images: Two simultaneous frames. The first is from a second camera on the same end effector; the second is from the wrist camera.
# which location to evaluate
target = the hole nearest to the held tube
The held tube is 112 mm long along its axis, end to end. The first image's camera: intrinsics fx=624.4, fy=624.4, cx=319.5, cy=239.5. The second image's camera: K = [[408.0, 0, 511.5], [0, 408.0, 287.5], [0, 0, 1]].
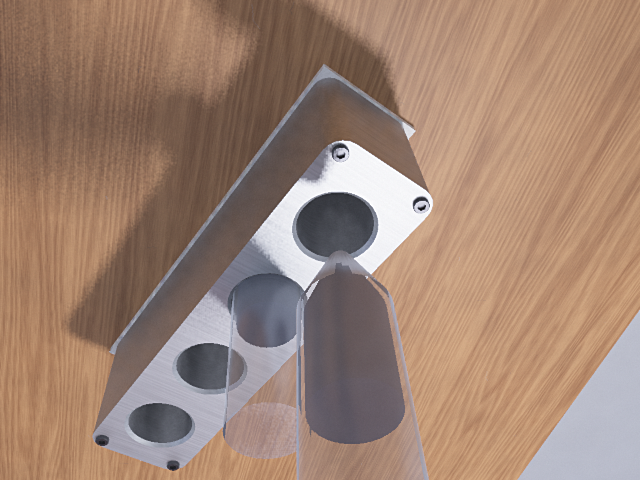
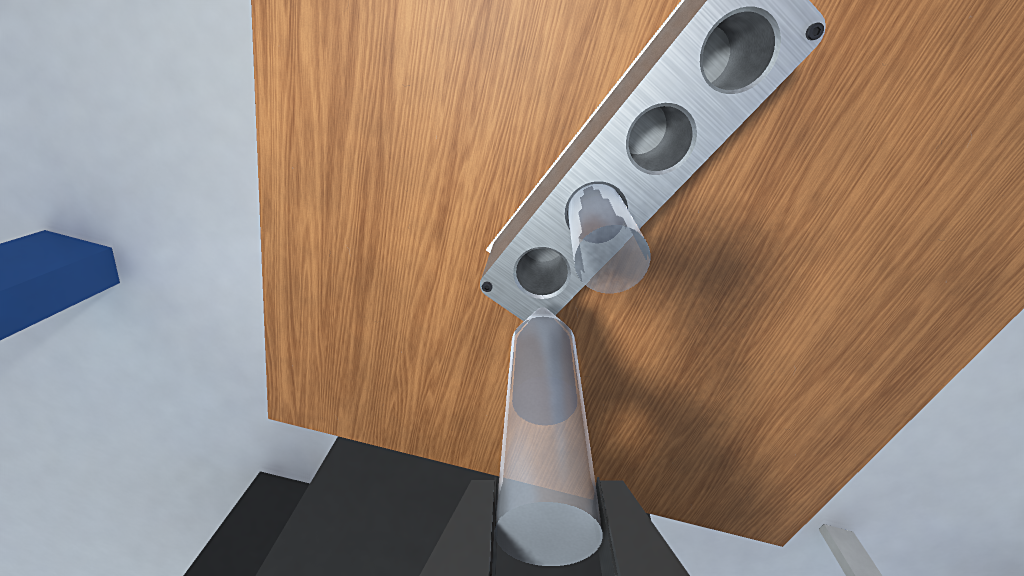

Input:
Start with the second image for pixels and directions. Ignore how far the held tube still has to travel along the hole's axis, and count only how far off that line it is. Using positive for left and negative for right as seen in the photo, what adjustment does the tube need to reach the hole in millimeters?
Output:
+1.2 mm
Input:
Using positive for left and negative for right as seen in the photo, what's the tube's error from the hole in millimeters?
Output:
-1.2 mm
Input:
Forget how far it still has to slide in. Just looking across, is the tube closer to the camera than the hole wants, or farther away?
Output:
farther away
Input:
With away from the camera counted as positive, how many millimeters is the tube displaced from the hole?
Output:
8.2 mm
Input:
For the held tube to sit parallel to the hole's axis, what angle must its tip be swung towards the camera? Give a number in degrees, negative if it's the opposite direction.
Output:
-1
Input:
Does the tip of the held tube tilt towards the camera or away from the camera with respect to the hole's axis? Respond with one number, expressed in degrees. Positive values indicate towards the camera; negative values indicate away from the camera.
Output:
1
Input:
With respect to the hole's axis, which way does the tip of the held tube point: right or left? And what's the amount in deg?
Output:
Left, 2°
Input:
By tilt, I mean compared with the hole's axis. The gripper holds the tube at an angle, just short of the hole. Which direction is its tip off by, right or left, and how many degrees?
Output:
Left, 2 degrees
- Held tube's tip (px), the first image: [339, 259]
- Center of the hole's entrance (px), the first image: [335, 228]
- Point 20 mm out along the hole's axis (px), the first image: [340, 261]
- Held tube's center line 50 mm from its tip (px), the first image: [351, 373]
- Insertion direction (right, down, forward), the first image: [-0.07, -0.58, 0.81]
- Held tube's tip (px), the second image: [542, 313]
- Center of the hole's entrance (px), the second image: [541, 273]
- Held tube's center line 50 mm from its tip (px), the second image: [544, 379]
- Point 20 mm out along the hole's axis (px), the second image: [541, 290]
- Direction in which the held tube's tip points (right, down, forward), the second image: [0.05, -0.47, 0.88]
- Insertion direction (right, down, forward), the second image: [0.08, -0.46, 0.88]
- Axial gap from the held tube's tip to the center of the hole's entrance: 29.7 mm
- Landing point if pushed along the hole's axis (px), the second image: [543, 286]
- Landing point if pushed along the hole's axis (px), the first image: [332, 210]
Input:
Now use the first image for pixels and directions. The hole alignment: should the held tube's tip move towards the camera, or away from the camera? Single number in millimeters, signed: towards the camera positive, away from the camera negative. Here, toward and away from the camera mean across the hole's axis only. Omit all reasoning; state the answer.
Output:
-8.3
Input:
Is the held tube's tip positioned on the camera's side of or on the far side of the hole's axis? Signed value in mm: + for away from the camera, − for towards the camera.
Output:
-8.3
